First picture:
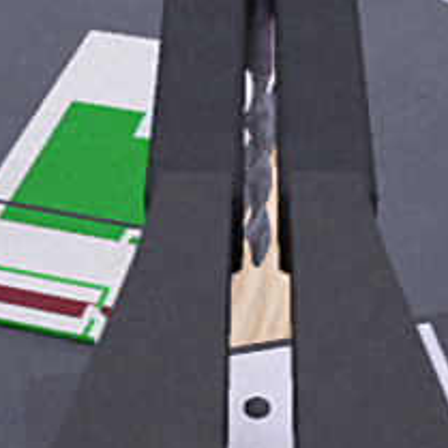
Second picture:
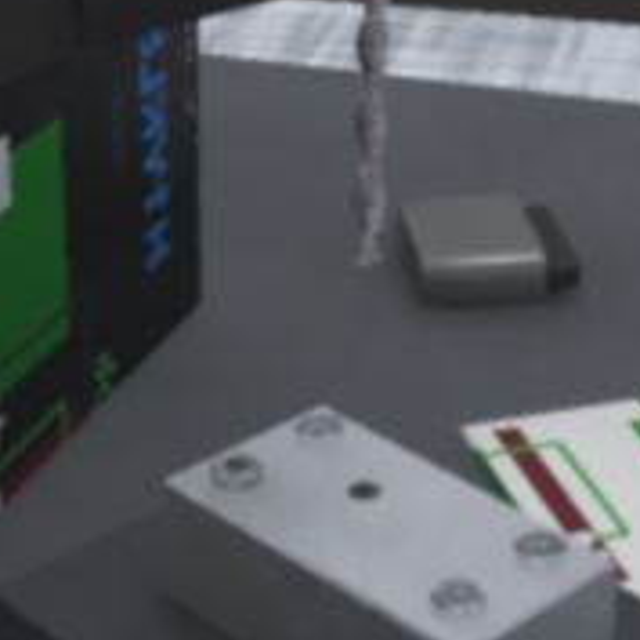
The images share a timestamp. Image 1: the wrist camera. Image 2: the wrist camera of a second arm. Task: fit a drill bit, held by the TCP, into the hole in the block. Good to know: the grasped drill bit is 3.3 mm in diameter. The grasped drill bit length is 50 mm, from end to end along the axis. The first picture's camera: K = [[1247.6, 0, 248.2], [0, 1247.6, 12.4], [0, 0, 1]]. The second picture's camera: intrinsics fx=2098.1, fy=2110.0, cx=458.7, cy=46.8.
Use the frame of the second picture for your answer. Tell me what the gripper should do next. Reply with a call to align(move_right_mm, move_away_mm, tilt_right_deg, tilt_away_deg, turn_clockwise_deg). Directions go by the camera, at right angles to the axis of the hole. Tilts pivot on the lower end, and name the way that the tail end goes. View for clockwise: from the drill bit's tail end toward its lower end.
align(0.0, 0.0, 0, 0, 0)
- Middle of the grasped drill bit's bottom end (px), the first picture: (257, 258)
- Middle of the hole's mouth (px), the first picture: (257, 407)
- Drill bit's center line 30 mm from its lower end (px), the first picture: (259, 47)
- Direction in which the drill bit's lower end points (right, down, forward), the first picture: [0.00, 0.84, 0.55]
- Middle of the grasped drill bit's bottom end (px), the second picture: (367, 261)
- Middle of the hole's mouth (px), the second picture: (364, 491)
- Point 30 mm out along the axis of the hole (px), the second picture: (368, 229)
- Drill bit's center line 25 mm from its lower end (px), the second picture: (372, 26)
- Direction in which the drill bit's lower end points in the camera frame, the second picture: [-0.03, 0.94, 0.34]
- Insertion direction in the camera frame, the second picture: [-0.03, 0.94, 0.34]
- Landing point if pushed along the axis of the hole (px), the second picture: (364, 491)
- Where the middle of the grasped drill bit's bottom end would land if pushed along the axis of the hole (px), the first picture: (257, 407)
